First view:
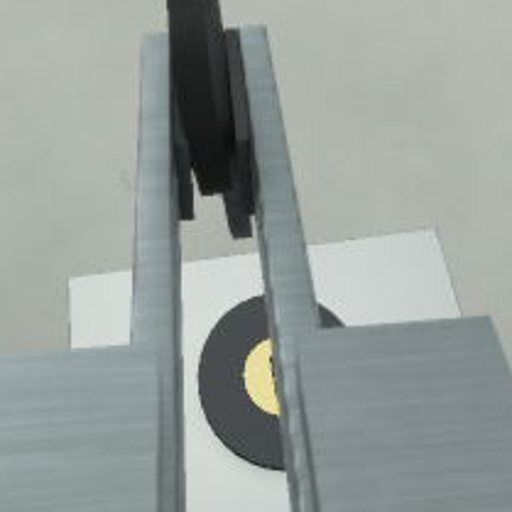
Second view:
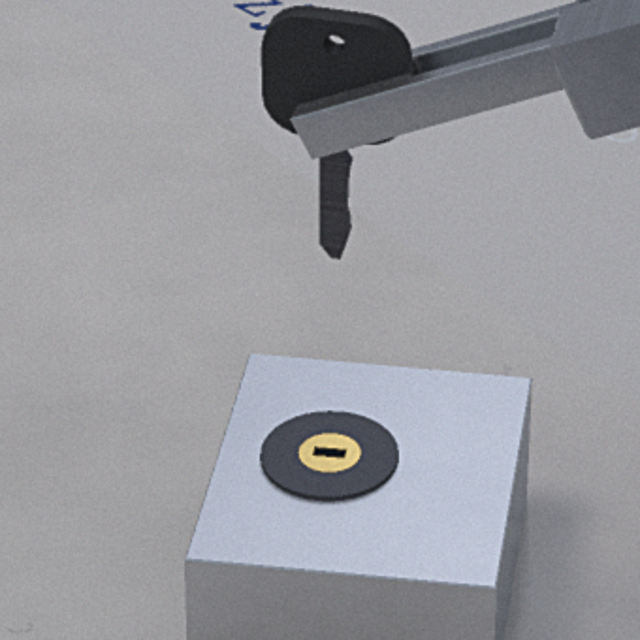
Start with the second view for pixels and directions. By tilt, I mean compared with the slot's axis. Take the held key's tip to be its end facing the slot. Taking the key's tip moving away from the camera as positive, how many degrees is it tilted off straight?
6°
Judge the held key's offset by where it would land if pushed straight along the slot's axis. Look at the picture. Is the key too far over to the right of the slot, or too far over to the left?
right
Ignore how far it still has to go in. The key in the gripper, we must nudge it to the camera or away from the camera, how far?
Away from the camera, 6.6 mm.
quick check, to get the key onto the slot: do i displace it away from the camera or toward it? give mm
away from the camera, 6.6 mm
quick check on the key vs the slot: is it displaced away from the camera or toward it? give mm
toward the camera, 6.6 mm
